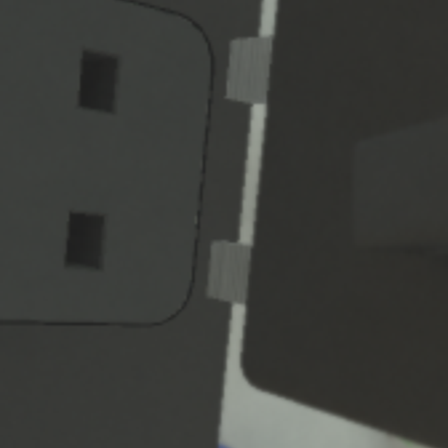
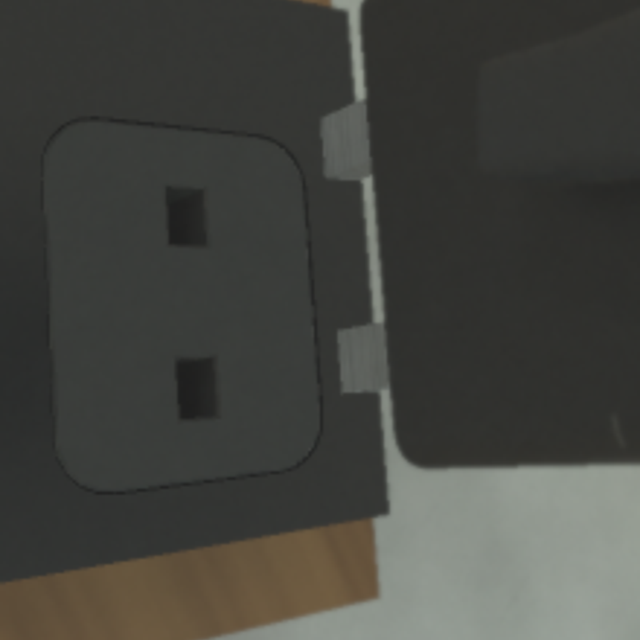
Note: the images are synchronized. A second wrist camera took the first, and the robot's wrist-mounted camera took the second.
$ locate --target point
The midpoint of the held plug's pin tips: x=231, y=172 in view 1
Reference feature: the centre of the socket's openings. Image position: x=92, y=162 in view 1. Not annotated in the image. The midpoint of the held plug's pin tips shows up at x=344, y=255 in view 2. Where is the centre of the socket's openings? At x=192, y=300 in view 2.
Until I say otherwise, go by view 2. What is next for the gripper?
It's lined up and straight, so slide it straight in.
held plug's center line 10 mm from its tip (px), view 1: x=285, y=175
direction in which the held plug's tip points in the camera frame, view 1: [-0.65, -0.15, 0.75]
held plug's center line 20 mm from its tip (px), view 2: x=471, y=218
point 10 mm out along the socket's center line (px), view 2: x=231, y=289
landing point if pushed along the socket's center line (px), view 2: x=192, y=299
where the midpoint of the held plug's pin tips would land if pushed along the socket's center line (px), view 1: x=92, y=163

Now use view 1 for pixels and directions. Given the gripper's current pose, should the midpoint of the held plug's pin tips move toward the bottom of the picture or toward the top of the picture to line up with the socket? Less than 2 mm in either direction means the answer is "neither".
neither

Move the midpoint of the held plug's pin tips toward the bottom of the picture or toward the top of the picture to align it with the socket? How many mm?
0 mm
